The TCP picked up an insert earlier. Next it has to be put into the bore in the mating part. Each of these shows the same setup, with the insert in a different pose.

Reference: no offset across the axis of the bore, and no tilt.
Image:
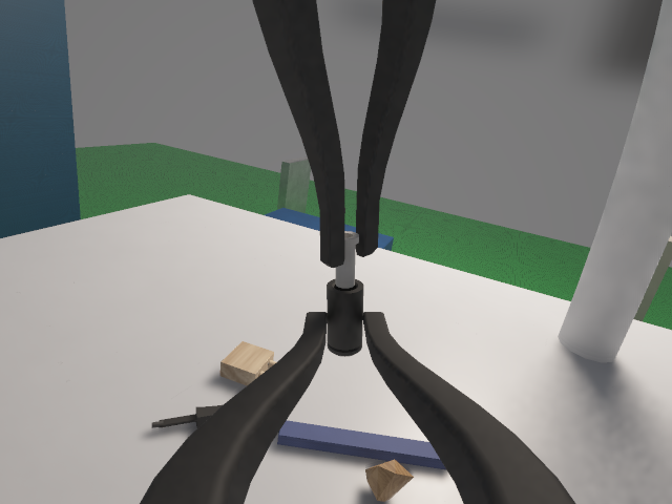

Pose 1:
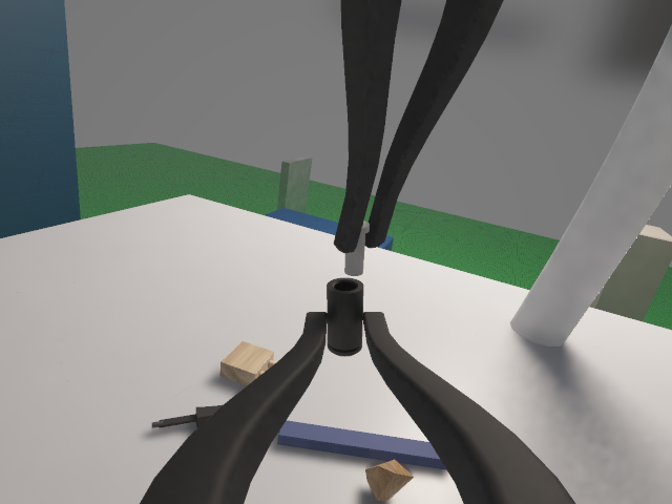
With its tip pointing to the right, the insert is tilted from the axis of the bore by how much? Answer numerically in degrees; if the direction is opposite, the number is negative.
-2
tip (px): (353, 272)
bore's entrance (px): (345, 285)
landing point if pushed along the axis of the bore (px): (353, 281)
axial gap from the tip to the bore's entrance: 3.6 mm

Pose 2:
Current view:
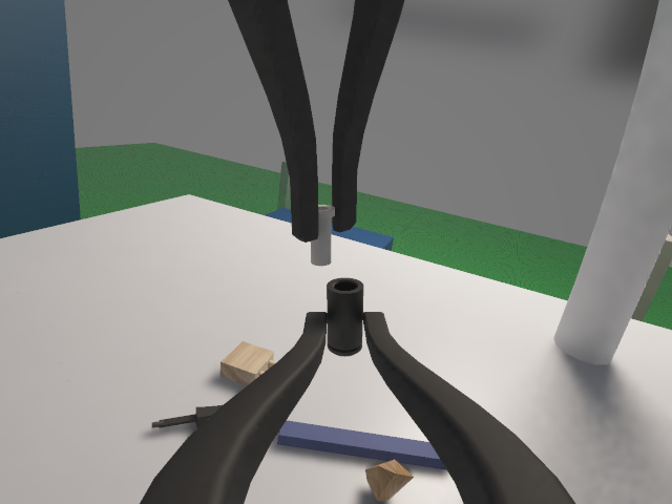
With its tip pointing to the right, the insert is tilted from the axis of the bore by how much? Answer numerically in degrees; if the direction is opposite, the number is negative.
0
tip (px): (321, 262)
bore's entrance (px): (345, 285)
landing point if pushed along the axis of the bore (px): (321, 294)
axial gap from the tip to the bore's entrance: 11.1 mm

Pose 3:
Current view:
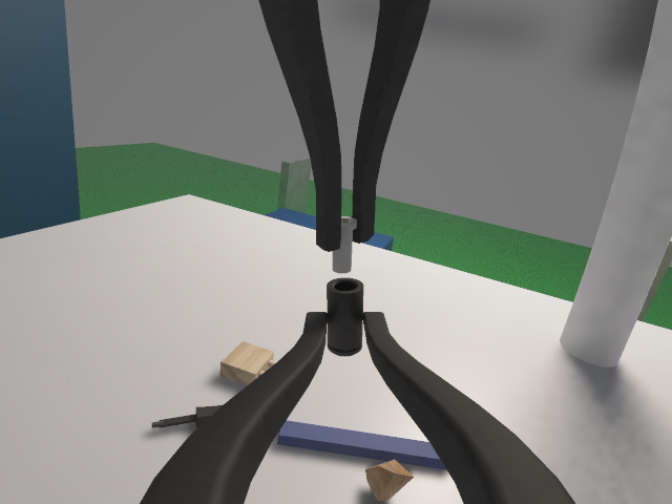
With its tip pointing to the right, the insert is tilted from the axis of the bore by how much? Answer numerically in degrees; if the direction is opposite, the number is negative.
-1
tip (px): (341, 269)
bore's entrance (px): (345, 285)
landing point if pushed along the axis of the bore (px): (341, 283)
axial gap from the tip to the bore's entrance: 5.3 mm

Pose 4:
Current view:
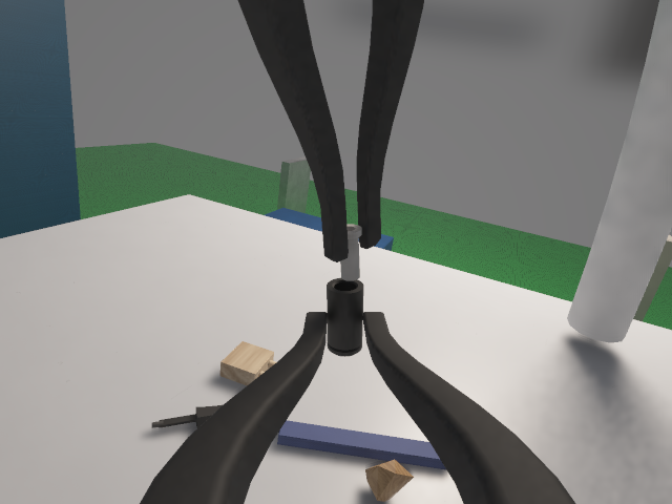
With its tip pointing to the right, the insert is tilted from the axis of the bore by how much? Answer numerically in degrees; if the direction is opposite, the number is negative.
3
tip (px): (350, 276)
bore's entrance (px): (345, 285)
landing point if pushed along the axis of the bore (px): (350, 283)
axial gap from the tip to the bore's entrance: 2.4 mm

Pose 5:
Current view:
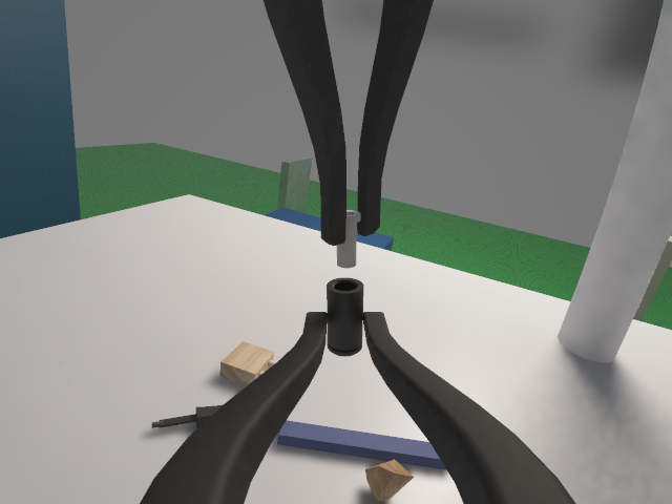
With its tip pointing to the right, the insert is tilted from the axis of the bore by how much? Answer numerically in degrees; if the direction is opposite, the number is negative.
0
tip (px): (346, 264)
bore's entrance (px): (345, 285)
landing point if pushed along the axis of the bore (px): (346, 285)
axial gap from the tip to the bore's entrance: 7.8 mm

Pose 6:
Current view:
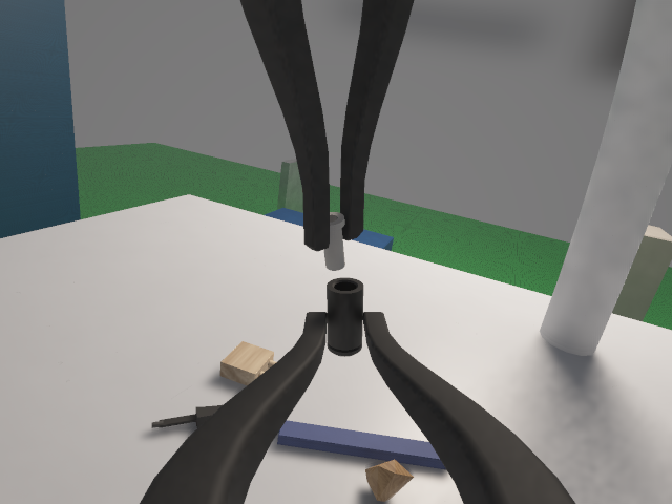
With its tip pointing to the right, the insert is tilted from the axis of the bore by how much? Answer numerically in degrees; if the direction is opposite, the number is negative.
5
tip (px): (335, 265)
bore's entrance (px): (345, 285)
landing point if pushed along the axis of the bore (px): (335, 287)
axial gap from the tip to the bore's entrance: 7.9 mm

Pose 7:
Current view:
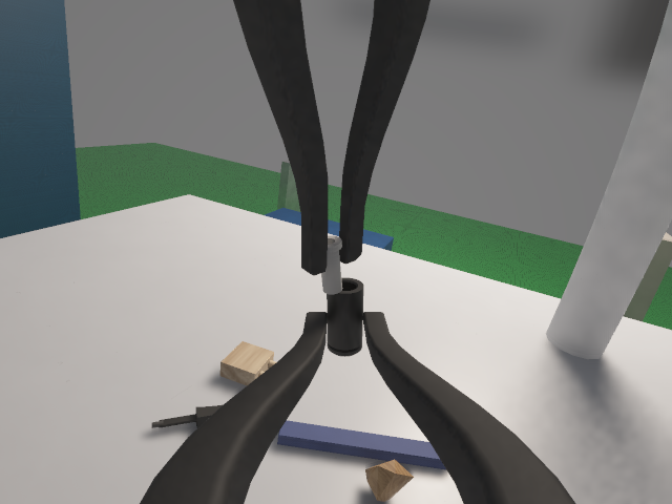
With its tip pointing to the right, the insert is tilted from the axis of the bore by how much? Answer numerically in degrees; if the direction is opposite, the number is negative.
5
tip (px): (332, 289)
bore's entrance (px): (345, 285)
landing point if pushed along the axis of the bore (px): (332, 290)
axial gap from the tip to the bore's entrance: 0.6 mm
